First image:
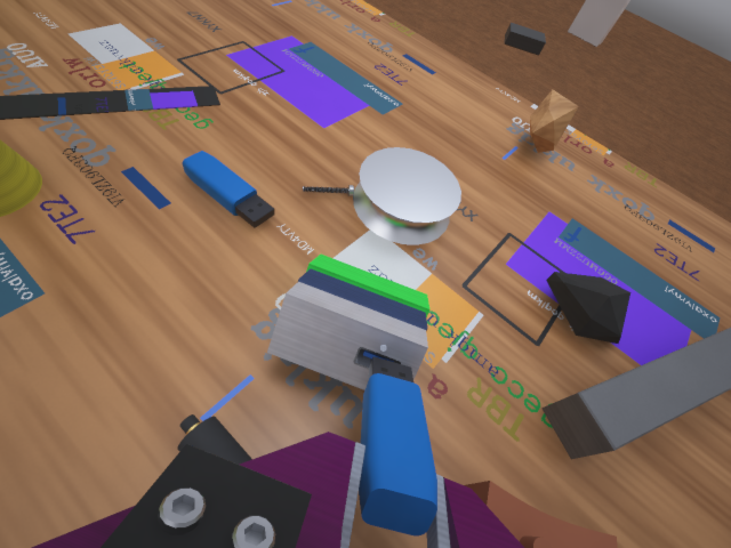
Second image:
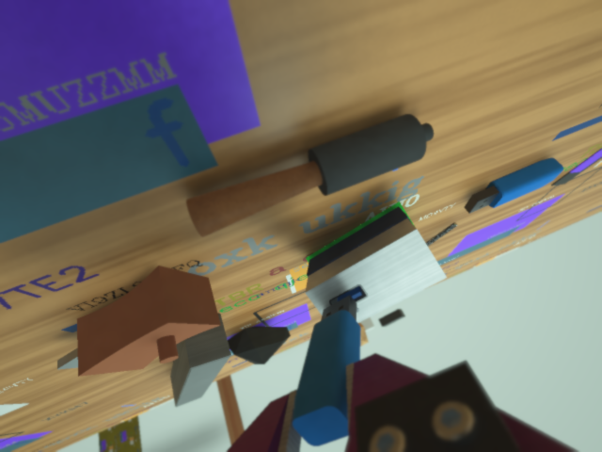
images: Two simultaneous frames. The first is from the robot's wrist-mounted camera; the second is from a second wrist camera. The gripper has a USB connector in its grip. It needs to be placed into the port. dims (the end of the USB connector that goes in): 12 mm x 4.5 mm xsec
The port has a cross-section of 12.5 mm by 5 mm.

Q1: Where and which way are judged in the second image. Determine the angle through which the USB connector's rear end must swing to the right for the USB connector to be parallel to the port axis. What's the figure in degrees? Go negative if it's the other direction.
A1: 6

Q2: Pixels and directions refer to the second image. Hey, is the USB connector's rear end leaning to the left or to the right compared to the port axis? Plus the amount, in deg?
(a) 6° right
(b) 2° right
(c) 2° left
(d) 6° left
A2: d

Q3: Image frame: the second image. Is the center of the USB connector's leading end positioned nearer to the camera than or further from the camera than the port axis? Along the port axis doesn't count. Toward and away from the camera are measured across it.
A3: Further

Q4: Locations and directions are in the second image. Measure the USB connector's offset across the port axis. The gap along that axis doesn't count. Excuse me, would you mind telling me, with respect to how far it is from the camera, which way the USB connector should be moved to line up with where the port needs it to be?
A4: Nearer the camera
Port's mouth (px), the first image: (377, 362)
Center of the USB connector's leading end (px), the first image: (390, 367)
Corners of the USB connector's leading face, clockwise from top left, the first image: (373, 355), (411, 366), (406, 379), (368, 368)
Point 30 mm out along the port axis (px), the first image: (366, 426)
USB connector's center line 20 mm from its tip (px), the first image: (392, 412)
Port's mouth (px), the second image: (348, 298)
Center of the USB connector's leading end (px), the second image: (340, 306)
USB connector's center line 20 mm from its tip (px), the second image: (334, 344)
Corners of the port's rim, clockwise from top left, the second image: (329, 301), (359, 285), (367, 295), (337, 311)
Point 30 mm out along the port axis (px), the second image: (353, 357)
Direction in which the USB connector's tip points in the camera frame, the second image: [0.20, -0.31, 0.93]
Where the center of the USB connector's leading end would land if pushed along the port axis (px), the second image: (339, 304)
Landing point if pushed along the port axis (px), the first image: (390, 365)
